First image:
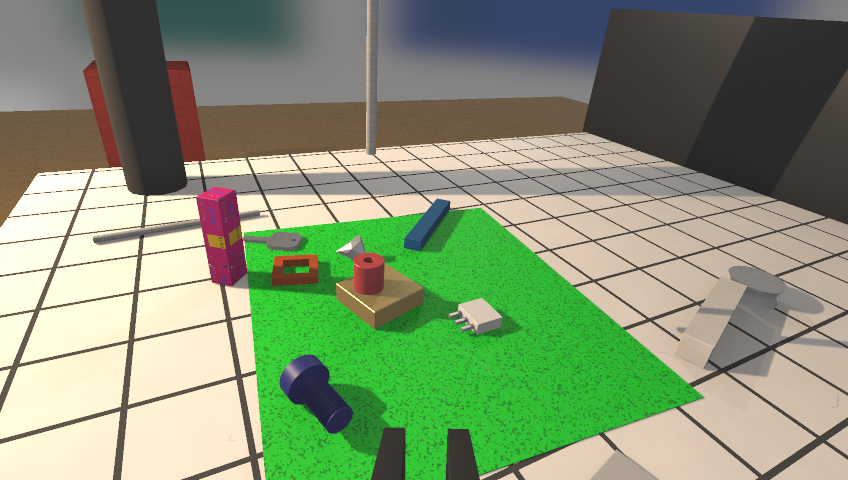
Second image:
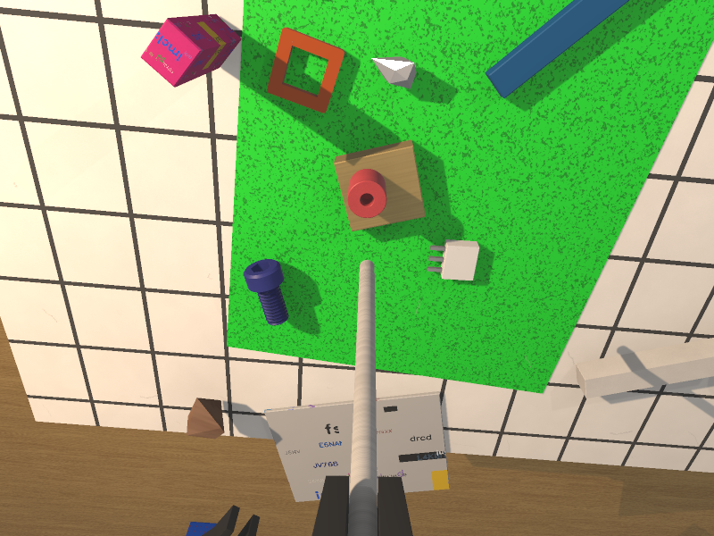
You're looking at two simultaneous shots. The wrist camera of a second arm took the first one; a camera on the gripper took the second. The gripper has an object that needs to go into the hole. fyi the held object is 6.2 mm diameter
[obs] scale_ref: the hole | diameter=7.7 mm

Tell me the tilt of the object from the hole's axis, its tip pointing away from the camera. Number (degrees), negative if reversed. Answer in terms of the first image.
0

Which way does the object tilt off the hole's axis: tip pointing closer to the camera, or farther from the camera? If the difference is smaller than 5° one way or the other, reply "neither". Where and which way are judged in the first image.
neither

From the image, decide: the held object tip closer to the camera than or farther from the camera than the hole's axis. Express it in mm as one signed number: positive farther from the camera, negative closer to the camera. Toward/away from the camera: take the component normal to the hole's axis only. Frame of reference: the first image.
0.5

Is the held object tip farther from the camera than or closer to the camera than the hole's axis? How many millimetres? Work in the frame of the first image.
farther, 0.5 mm
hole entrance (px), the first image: [368, 260]
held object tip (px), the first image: [370, 153]
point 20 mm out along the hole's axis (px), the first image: [369, 234]
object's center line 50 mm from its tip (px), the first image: [371, 68]
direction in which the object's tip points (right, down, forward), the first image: [-0.07, 0.88, 0.47]
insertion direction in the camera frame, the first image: [-0.07, 0.88, 0.47]
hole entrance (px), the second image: [367, 200]
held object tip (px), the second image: [367, 266]
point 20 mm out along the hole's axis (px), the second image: [366, 213]
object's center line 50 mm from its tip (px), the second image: [365, 340]
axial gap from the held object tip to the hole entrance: 77.2 mm
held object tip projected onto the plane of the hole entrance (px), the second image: [368, 199]
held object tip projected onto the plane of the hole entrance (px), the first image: [369, 259]

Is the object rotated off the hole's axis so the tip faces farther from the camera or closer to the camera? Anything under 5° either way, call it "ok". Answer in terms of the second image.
ok

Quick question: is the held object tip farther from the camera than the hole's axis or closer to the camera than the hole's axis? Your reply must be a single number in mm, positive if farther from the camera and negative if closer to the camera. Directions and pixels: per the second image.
-0.2
